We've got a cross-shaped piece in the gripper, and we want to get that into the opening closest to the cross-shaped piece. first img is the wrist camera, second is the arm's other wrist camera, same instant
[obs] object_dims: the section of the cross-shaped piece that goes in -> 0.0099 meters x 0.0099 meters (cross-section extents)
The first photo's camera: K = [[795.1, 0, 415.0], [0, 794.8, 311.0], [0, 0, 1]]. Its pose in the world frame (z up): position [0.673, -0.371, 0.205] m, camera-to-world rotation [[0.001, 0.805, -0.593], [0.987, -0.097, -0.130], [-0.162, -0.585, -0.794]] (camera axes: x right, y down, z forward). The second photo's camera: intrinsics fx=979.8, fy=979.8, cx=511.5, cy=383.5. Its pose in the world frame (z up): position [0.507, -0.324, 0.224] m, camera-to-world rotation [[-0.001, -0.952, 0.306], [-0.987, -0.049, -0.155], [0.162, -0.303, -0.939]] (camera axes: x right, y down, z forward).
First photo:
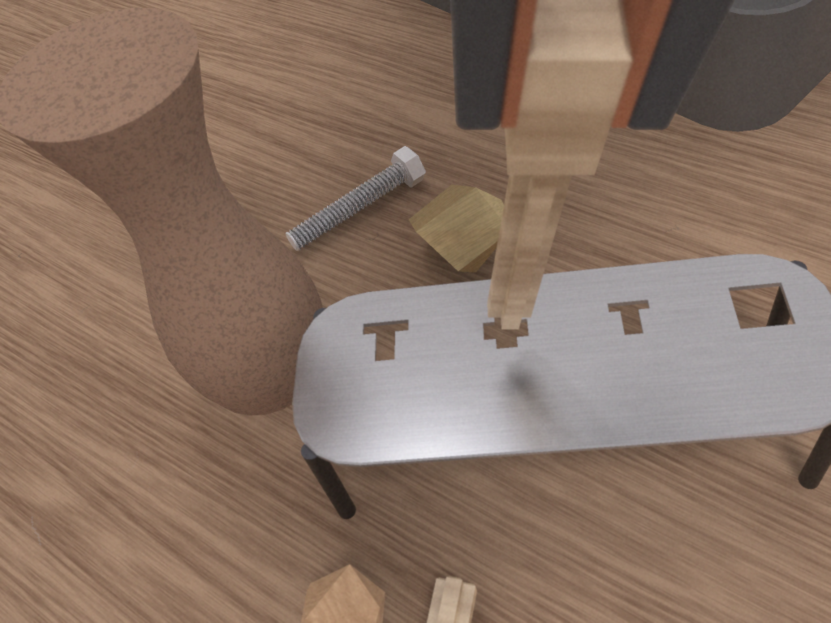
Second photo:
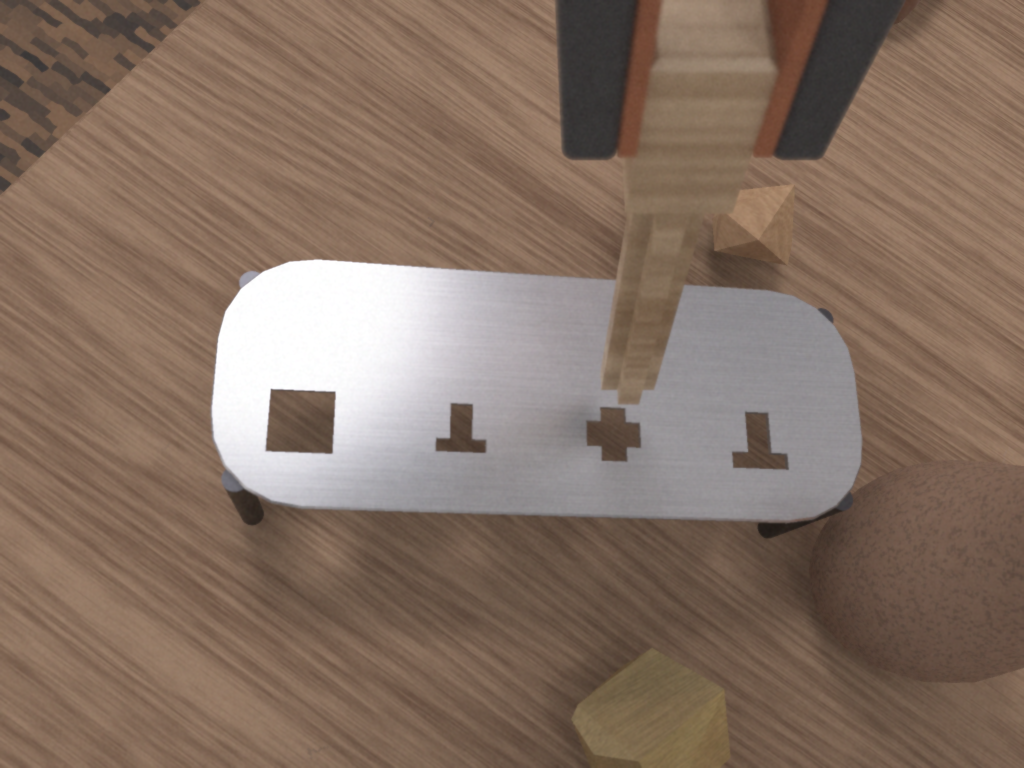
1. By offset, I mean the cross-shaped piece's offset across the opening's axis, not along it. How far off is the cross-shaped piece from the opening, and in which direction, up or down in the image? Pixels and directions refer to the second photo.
5.9 mm up
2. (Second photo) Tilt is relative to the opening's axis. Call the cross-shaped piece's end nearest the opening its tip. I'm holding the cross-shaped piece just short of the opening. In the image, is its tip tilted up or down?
Down
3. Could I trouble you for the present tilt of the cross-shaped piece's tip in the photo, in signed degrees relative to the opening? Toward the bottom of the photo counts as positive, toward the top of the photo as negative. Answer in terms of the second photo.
+9°
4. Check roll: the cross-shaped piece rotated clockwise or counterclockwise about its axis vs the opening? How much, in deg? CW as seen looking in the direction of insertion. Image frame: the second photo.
clockwise, 1°
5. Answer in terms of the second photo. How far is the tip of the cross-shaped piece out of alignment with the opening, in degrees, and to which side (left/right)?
9 degrees, right
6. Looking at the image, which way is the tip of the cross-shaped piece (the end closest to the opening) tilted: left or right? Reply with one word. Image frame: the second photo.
right
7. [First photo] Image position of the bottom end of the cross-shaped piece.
(508, 311)
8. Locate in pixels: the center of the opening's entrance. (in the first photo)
(505, 329)
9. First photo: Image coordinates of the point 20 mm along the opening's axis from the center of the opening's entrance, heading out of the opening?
(499, 280)
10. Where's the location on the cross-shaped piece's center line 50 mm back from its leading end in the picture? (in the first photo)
(538, 181)
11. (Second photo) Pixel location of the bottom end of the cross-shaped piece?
(626, 382)
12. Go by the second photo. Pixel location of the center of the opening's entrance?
(613, 434)
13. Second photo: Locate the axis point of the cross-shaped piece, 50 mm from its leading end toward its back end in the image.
(663, 221)
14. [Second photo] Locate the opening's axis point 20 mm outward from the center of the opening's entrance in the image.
(642, 406)
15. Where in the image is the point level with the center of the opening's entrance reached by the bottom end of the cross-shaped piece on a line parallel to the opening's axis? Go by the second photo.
(605, 405)
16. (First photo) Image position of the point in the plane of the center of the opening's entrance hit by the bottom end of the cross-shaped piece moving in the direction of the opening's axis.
(513, 348)
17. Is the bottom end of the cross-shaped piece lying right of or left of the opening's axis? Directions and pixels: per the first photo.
right
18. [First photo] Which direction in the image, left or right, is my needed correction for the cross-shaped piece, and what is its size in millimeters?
Left, 1.3 mm
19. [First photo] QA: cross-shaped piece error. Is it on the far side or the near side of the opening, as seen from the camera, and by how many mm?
Near side, 5.9 mm
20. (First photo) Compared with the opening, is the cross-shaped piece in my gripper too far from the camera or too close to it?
It's too close to the camera.
